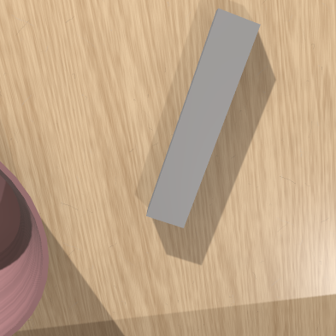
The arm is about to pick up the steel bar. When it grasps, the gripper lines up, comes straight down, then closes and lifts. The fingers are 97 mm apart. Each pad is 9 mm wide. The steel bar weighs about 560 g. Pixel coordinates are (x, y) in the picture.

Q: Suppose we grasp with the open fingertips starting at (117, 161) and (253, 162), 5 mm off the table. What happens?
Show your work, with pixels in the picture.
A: Way in: clear.
The fingers overlap it by 12 mm from their tips.
Width at the pads: 32 mm
Once gripped, the pads press on it about 20° from head-on.
Weight: about 560 g
Center of mass: (199, 124), 29 mm horizontally from the middle of where it's gripped
That's more twist than the pads can resist.
Answer: It swings in the fingers, since they grip too far from its center of mass.
